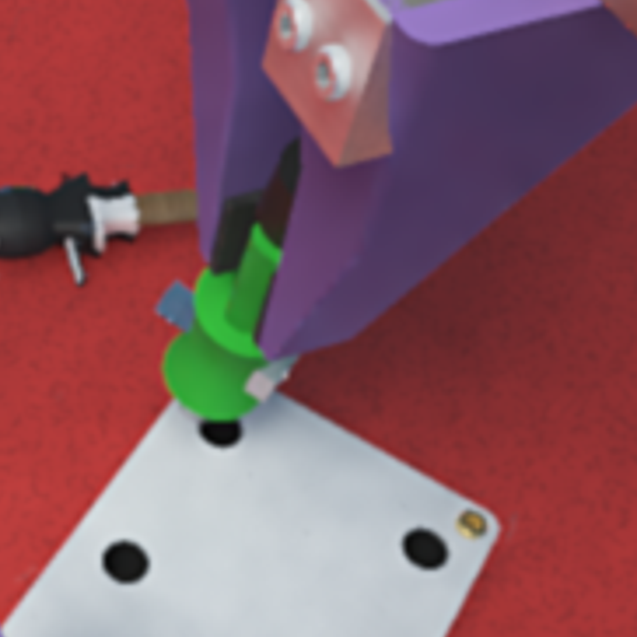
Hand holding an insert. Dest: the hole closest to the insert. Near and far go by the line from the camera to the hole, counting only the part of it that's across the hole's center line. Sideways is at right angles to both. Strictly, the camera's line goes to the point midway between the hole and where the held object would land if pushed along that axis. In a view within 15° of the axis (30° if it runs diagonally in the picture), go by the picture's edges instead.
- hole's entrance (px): (220, 429)
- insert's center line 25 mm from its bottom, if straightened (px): (226, 329)

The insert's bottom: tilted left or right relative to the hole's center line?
left

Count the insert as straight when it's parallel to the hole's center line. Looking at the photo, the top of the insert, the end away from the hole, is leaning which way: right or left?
right

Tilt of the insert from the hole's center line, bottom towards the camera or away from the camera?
away

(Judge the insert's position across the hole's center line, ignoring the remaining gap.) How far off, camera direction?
1 mm too far from the camera.
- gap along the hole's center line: 3 mm
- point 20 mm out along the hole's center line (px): (245, 372)
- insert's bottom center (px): (197, 404)
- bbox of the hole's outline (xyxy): [199, 411, 240, 447]
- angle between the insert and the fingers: 10°
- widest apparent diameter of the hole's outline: 42 px
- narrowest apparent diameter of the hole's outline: 34 px
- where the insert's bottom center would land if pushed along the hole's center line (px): (194, 413)
